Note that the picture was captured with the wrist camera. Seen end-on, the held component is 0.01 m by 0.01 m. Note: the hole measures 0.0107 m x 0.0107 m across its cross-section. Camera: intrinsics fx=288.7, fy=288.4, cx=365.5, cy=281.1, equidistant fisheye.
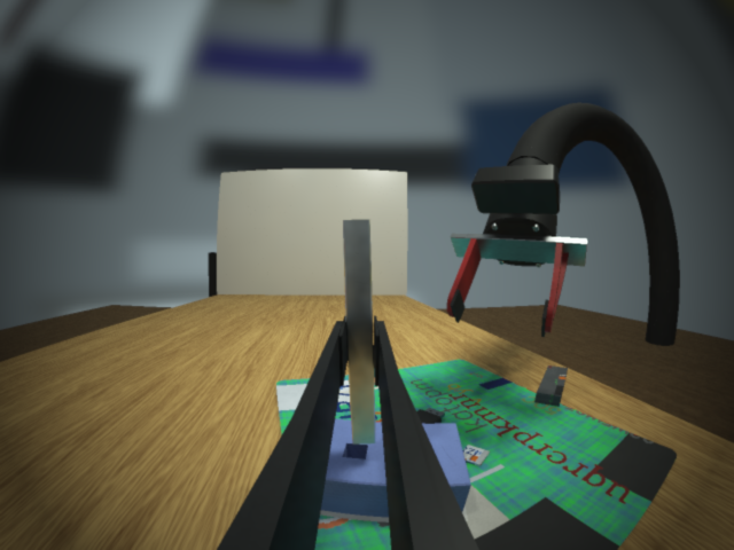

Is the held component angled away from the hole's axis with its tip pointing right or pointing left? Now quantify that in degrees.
2° right
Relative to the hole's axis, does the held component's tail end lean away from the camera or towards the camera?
Away
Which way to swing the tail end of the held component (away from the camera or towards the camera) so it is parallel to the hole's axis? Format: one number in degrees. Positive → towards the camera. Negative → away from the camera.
4
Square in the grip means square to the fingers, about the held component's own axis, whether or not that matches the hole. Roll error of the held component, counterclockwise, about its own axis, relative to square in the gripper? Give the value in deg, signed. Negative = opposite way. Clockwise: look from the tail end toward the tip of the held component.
0
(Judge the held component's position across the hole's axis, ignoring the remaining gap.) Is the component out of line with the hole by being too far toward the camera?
Yes
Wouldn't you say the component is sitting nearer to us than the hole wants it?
Yes
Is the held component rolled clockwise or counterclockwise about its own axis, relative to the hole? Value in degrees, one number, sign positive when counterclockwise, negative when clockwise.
7
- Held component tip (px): x=364, y=437
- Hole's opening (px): x=355, y=450
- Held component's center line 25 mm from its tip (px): x=362, y=388
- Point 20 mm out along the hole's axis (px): x=354, y=417
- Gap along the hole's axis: 11 mm
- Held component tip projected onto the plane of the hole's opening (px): x=364, y=455
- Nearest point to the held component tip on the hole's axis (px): x=355, y=432
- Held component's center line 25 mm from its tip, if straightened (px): x=363, y=389
